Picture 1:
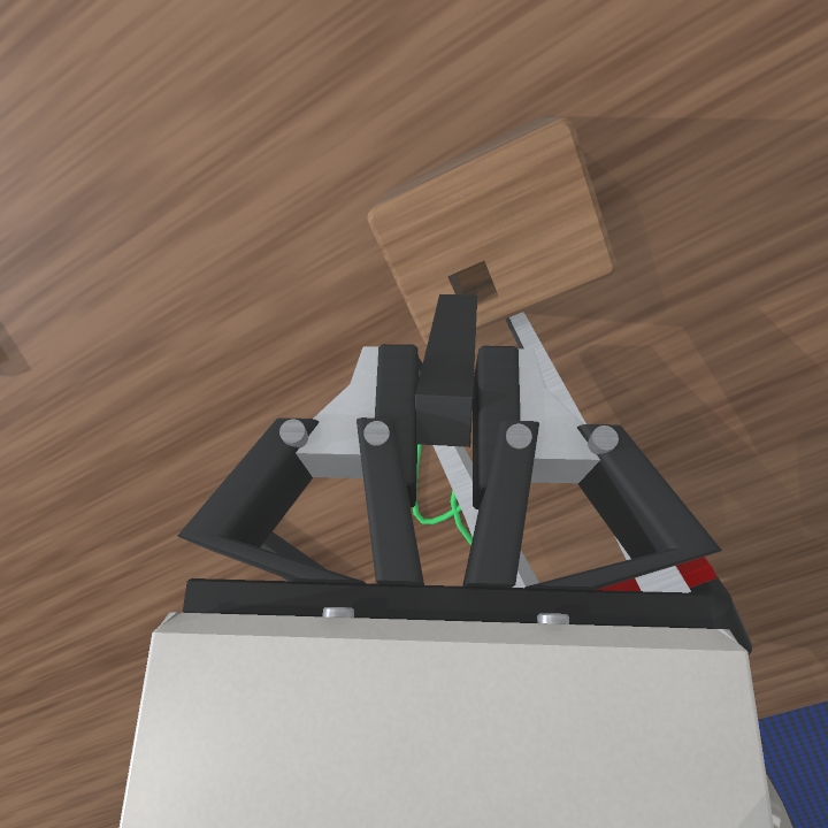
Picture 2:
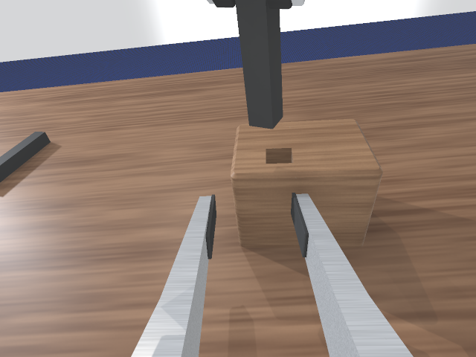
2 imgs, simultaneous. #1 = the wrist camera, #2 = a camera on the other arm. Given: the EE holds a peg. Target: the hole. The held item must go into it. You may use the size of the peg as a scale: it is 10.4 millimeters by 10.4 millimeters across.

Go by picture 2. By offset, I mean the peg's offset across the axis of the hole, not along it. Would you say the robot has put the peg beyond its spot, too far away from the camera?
No

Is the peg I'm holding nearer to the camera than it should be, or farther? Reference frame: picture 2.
It's nearer than it should be.

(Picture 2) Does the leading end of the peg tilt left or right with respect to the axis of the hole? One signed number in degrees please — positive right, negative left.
2

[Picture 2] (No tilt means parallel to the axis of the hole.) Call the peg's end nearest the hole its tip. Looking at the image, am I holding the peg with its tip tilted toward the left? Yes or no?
No

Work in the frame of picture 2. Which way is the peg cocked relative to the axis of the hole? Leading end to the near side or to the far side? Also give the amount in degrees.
0 deg

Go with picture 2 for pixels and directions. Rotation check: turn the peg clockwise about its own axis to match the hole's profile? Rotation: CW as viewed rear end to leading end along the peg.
No

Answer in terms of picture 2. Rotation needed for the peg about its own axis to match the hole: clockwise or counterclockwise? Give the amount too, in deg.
Counterclockwise, 25 deg
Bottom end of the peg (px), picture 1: (457, 312)
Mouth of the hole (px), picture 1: (473, 286)
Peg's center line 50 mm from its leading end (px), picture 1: (447, 388)
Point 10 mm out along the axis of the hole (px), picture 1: (473, 295)
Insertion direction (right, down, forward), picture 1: [0.07, -0.45, 0.89]
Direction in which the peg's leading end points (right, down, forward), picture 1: [0.10, -0.46, 0.88]
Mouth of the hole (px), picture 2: (279, 155)
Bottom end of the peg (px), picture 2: (266, 121)
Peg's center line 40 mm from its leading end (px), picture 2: (258, 11)
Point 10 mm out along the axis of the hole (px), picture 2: (279, 136)
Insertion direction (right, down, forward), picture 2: [0.10, 0.78, 0.62]
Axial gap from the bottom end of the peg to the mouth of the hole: 17.5 mm
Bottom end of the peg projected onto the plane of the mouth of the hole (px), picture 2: (267, 156)
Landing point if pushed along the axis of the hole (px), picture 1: (458, 295)
